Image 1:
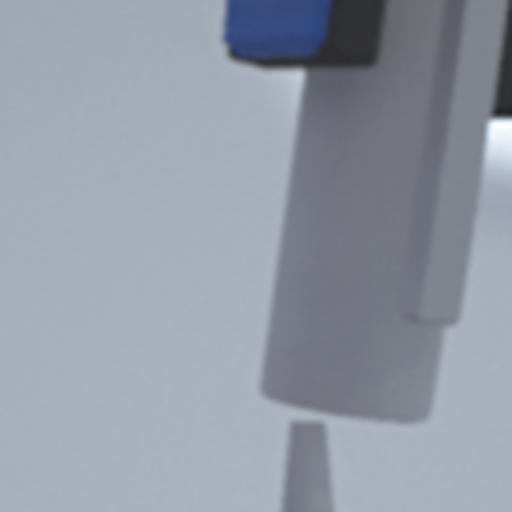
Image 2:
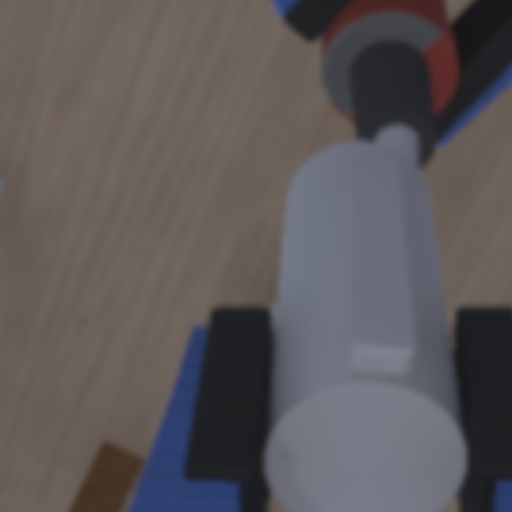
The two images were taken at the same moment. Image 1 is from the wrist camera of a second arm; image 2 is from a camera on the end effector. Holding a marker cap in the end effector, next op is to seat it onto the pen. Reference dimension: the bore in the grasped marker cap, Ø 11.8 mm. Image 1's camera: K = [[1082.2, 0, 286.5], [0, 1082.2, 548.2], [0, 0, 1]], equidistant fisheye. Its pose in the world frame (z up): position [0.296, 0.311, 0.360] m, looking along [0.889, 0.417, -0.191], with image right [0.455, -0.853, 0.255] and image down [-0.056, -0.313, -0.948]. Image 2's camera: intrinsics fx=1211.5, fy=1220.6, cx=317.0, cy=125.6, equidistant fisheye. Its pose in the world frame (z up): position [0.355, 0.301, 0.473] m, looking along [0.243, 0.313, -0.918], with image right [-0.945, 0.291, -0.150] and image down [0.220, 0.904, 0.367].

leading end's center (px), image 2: [358, 206]

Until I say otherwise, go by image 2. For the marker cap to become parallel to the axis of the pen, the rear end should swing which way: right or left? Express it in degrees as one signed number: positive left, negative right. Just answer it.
0
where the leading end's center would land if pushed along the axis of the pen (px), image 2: [358, 197]
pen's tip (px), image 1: [307, 422]
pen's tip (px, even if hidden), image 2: [402, 196]
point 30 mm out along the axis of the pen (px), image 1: [307, 84]
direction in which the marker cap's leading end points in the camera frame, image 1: [-0.14, 0.95, 0.27]
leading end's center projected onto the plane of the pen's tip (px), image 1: [344, 421]
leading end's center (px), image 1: [344, 405]

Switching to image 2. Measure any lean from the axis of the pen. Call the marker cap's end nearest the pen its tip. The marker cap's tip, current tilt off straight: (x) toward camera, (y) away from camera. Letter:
y

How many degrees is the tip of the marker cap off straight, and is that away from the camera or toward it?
10°, away from the camera
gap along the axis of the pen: 1.5 mm
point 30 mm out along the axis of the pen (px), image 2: [422, 397]

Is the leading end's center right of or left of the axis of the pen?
left

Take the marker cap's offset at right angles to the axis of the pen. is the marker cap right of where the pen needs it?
no
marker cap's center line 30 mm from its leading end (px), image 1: [394, 75]
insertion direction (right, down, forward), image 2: [-0.01, -0.56, 0.83]
